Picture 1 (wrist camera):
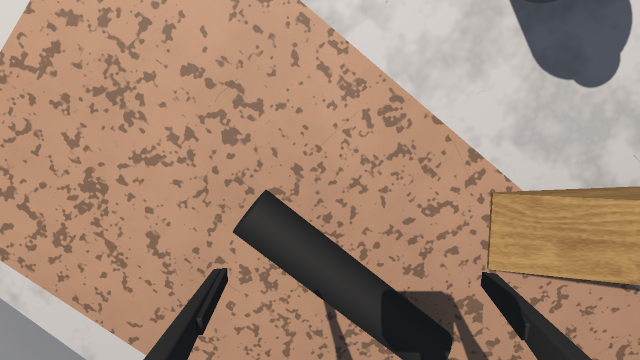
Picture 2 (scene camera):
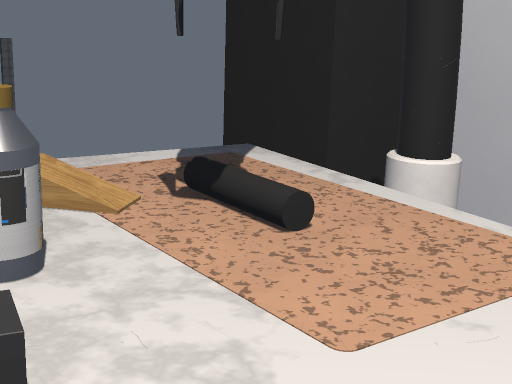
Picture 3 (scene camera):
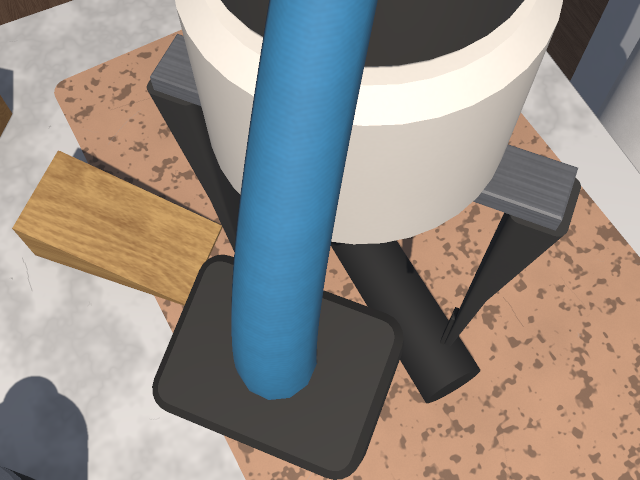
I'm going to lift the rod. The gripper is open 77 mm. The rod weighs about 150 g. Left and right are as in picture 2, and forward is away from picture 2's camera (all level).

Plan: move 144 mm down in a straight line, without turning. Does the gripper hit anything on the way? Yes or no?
No
